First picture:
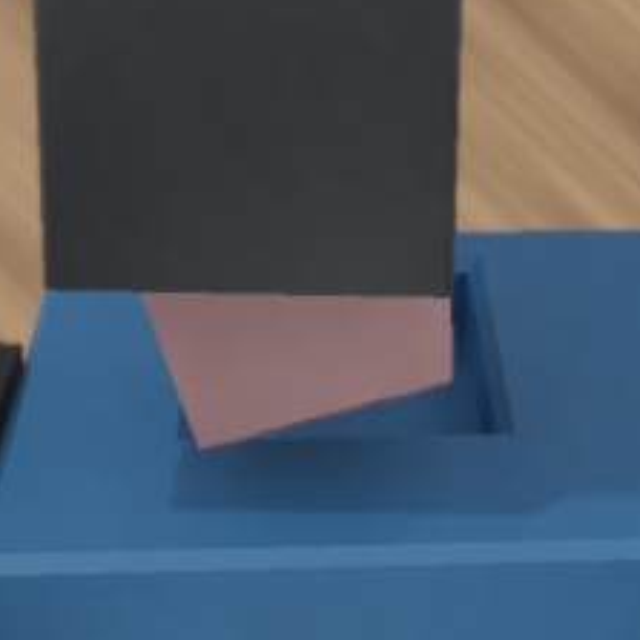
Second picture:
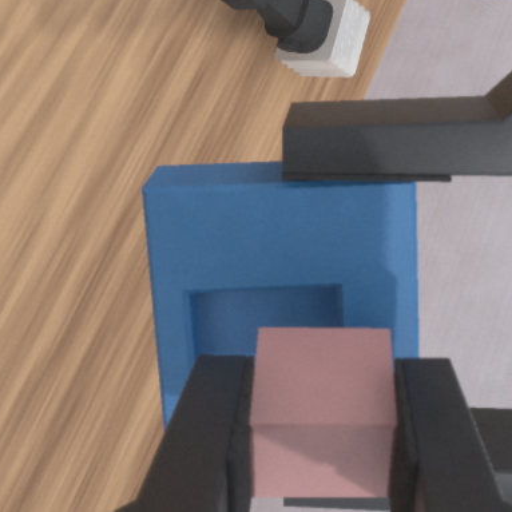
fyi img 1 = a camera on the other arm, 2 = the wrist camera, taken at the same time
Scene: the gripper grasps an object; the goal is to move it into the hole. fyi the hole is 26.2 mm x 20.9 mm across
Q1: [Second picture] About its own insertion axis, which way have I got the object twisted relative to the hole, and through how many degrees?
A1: Clockwise, through 4 degrees.
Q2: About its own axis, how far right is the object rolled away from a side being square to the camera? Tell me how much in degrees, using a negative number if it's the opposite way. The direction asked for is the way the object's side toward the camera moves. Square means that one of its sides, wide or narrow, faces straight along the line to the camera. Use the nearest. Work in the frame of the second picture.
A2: 1
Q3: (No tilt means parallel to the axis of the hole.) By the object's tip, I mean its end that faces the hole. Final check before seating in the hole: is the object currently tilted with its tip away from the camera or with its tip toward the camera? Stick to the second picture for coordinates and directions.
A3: It is tilted with its tip 18° toward the camera.
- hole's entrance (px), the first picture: [343, 338]
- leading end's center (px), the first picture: [337, 337]
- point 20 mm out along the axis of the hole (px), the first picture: [347, 88]
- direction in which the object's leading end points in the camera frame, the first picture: [0.28, 0.93, 0.25]
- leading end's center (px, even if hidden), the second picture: [323, 361]
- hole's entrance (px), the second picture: [265, 346]
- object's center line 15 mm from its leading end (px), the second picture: [322, 429]
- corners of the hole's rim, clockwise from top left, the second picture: [188, 295], [336, 289], [340, 395], [196, 402]
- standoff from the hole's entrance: 5.5 mm
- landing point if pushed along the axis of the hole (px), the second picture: [323, 347]
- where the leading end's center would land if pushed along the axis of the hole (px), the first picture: [336, 409]
